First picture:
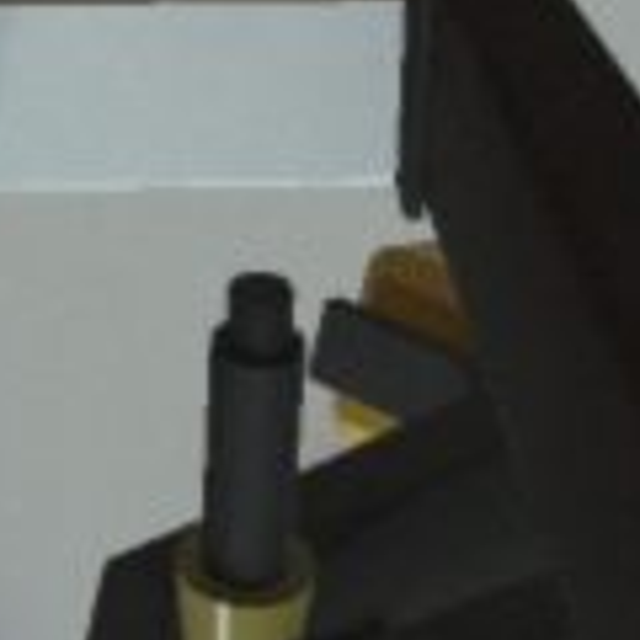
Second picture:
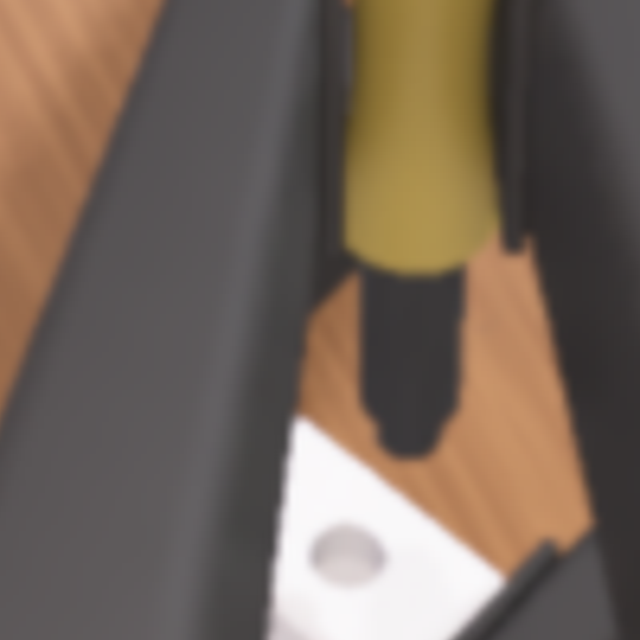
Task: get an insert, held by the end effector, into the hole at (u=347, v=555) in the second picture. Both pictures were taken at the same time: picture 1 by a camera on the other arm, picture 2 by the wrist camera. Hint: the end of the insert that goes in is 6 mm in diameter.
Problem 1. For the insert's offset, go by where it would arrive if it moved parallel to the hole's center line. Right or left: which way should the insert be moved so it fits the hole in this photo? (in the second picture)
left
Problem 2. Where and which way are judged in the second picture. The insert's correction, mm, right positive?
-4 mm
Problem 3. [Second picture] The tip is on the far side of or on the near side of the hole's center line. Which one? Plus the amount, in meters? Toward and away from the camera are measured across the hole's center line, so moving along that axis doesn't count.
Far side, 0.006 m
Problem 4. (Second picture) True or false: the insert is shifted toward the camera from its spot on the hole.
False
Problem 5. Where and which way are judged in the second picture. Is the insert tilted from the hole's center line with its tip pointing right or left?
Right
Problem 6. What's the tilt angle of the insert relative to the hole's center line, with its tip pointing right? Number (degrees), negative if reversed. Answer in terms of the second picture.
2.2
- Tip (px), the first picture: x=261, y=287
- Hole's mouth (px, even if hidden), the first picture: x=258, y=150
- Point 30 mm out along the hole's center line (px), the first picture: x=251, y=438
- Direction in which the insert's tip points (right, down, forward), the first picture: [0.03, -0.94, -0.34]
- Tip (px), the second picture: x=408, y=434
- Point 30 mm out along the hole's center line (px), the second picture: x=363, y=335
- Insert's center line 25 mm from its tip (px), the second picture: x=414, y=242
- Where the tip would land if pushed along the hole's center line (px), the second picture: x=401, y=501
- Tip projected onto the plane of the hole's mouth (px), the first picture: x=263, y=187
